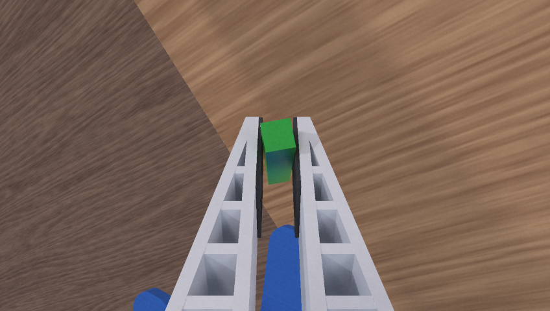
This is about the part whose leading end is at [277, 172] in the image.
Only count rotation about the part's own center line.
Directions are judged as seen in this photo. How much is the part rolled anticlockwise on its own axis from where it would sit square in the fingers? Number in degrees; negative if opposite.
+10
